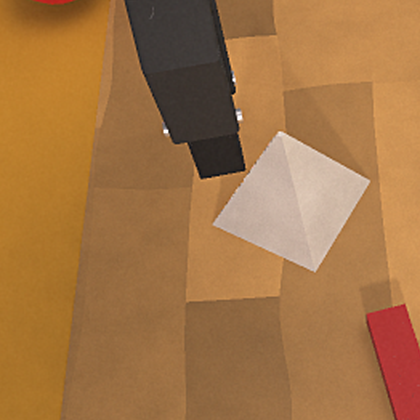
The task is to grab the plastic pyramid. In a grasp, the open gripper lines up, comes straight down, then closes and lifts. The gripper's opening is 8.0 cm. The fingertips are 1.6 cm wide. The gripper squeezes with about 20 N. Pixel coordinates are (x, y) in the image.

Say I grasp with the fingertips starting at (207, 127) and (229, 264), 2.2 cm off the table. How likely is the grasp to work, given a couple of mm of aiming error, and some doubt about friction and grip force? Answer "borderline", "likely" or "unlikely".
unlikely
